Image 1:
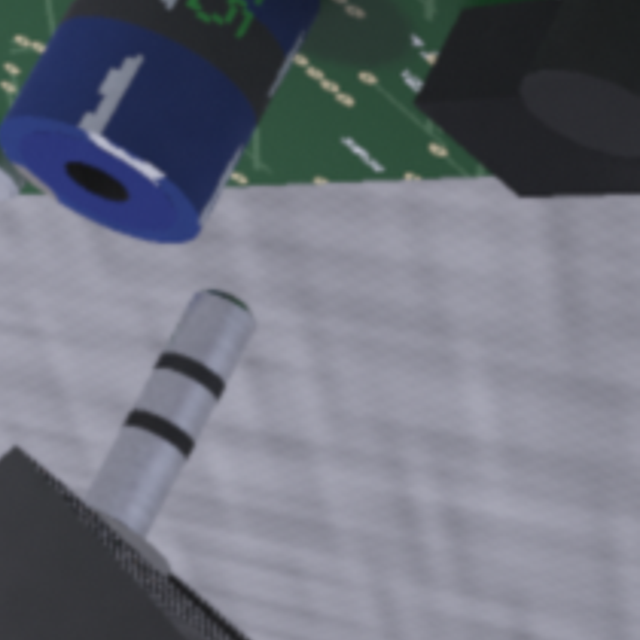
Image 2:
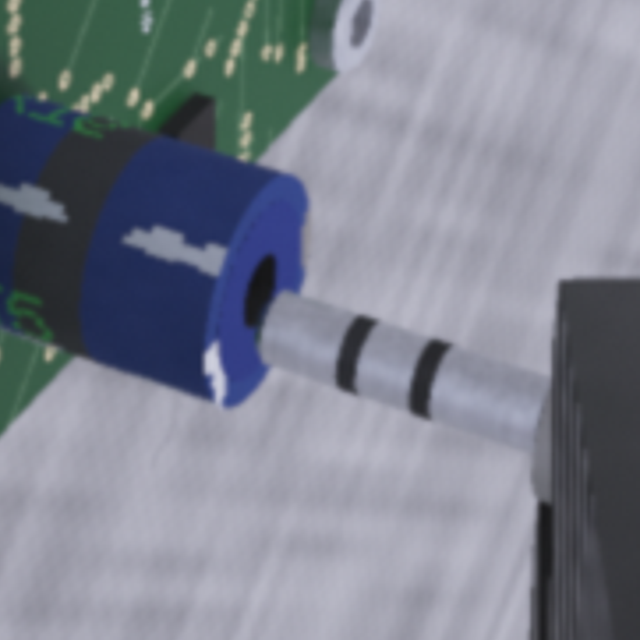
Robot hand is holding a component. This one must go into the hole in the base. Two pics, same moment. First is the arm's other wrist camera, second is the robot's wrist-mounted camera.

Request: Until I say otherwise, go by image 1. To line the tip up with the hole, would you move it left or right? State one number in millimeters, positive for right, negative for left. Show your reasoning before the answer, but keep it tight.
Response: Tip at (229, 303), hole at (97, 181)
Gap along the axis ≈ 4.4 mm
Pushed straight in, it lands at (266, 233)
Its miss has a component of 173.5 px right
Scale that way ≈ 19.6 px/mm
Offset = 173.5 / 19.6 = 8.9 mm
Final answer: -8.9
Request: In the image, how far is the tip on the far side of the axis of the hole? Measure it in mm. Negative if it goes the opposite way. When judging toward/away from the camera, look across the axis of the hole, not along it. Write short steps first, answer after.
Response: Image 1: tip at (229, 303), hole at (97, 181)
Image 2: tip at (266, 324), hole at (259, 290)
Let g be the gap along the axis, d the offset away from image 1's camera, and s the offset to the right in image 1
s ≈ 8.9 mm
In image 1 it looks 2.3 mm out along the axis: 0.93 g + 0.36 d - 0.01 s = 2.3
In image 2 it looks 1.3 mm across the axis (down is positive): -0.94 d - 0.34 s = 1.3
Solving: g = 4.4 mm, d = -4.6 mm
Final answer: -4.6
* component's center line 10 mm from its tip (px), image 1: (141, 467)
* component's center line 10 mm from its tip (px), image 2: (473, 393)
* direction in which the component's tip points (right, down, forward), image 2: [-0.84, -0.20, 0.51]
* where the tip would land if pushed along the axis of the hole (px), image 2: (180, 295)
